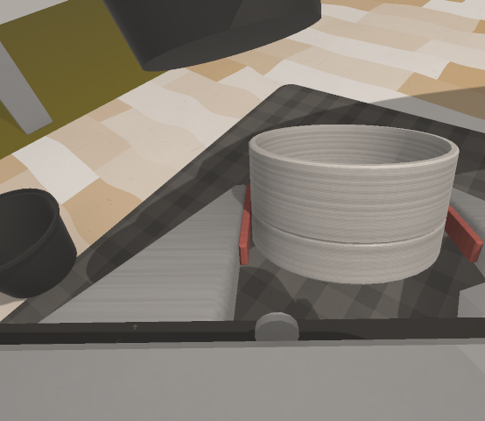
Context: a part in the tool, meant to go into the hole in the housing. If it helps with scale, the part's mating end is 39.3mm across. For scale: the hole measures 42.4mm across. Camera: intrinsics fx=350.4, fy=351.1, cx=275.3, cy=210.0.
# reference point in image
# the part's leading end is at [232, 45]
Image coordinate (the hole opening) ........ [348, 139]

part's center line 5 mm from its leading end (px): [225, 20]
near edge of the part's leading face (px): [212, 34]
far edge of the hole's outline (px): [337, 125]
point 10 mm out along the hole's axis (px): [351, 93]
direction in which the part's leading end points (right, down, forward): [0.27, 0.91, 0.32]
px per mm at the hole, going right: 4.4
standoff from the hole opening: 19.7 mm
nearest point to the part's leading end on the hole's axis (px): [355, 43]
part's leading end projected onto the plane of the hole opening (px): [236, 137]

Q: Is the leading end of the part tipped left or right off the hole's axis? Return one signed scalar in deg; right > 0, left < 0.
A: 15.0

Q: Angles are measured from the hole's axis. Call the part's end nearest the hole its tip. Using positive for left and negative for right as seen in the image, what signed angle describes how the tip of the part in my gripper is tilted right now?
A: -15.0°

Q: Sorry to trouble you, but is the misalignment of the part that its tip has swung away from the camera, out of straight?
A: No

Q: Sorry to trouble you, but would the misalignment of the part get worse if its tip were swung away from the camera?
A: No

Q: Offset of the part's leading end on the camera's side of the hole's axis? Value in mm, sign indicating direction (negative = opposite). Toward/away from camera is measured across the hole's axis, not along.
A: -3.0
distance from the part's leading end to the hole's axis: 26.1 mm
